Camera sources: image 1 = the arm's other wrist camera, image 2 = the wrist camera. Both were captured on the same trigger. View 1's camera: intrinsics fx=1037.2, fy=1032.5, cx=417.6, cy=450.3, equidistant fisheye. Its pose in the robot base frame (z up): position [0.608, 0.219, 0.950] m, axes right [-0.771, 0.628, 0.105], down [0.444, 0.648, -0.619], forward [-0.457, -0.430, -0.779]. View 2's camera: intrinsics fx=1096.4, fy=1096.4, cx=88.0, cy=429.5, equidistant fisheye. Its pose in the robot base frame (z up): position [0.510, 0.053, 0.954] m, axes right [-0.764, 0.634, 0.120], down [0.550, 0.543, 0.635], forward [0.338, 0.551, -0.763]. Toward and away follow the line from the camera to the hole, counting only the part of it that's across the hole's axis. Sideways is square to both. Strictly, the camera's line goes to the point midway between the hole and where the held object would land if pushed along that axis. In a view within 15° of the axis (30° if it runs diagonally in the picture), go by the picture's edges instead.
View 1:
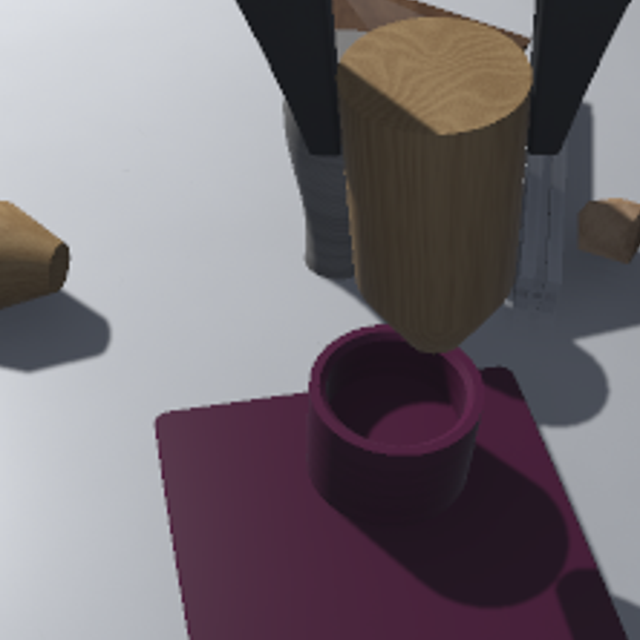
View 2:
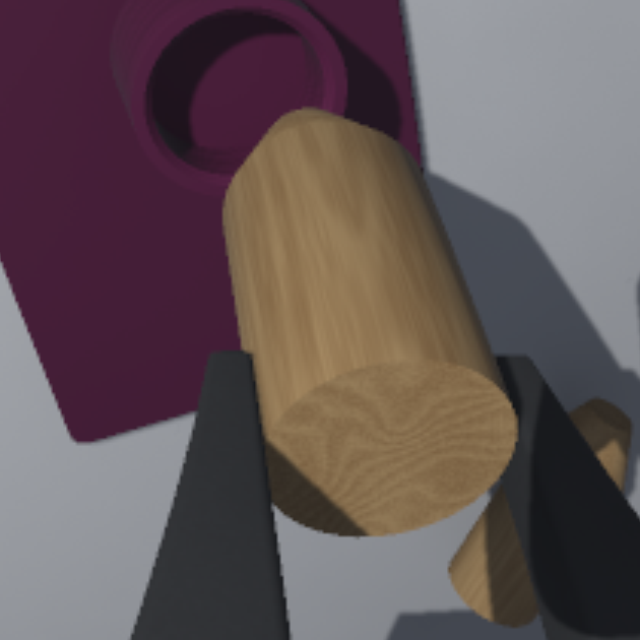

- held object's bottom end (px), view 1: (435, 327)
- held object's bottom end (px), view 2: (307, 144)
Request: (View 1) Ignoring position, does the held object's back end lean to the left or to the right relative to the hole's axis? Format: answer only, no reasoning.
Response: left
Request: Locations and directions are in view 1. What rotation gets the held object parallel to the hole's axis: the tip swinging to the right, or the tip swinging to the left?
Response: left
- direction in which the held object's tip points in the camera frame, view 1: [0.02, 0.52, 0.86]
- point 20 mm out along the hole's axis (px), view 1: (407, 308)
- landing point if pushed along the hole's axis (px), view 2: (275, 99)
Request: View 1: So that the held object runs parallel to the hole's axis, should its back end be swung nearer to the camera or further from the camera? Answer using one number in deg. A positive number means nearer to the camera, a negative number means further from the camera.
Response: -8
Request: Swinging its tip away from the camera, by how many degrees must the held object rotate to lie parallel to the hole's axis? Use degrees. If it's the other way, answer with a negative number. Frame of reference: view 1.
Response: -8
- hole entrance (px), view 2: (241, 99)
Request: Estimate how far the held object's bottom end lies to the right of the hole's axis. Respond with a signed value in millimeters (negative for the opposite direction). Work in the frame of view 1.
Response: 5
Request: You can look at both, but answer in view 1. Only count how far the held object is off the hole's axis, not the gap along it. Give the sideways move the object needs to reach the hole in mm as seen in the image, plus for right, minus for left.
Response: -5 mm
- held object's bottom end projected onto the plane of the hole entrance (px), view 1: (425, 388)
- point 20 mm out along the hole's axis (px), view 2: (277, 158)
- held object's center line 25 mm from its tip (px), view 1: (435, 228)
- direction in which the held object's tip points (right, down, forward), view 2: [0.00, -0.73, 0.68]
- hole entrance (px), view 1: (397, 386)
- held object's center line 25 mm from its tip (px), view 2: (339, 258)
